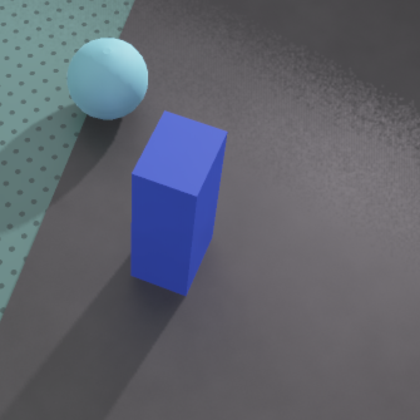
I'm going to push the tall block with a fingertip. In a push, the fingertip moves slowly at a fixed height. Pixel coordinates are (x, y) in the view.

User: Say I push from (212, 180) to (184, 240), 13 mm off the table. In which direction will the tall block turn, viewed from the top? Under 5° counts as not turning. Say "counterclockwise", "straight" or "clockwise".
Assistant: clockwise
